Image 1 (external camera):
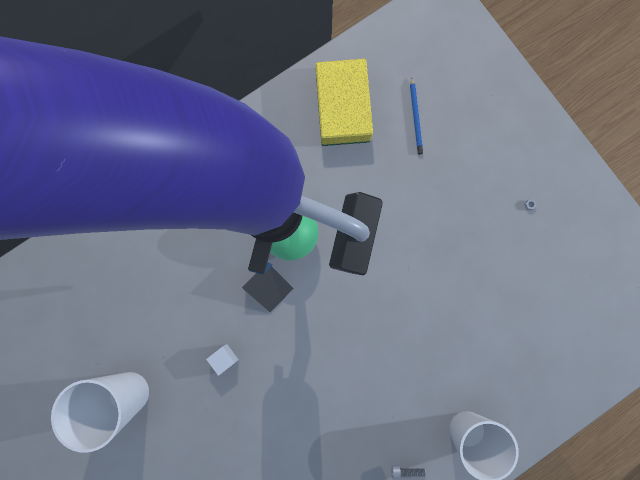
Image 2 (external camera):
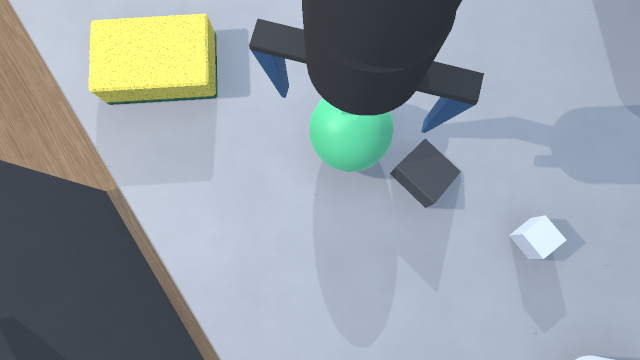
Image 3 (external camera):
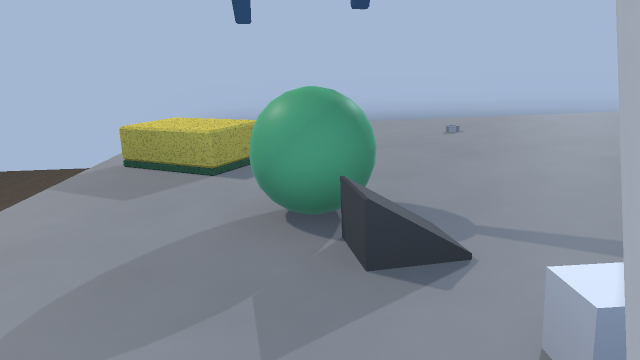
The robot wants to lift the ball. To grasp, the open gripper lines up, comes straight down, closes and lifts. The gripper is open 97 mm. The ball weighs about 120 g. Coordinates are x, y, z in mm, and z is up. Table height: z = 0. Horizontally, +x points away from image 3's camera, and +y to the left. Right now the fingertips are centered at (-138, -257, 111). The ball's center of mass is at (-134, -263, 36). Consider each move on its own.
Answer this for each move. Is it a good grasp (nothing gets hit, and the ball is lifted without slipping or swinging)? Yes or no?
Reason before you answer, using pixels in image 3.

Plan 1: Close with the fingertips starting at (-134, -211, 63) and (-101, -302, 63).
Open fingertips: (218, 108) and (372, 97)
Their height above the table: 63 mm
Way in: clear.
The fingers overlap it by 8 mm from their tips.
They meet a corner or a slope.
That's too steep for friction to hold.
Answer: No

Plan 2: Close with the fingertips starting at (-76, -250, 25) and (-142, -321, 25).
Open fingertips: (294, 152) and (414, 168)
Their height above the table: 25 mm
Way in: clear.
The fingers overlap it by 34 mm from their tips.
They meet a corner or a slope.
That's too steep for friction to hold.
Answer: No
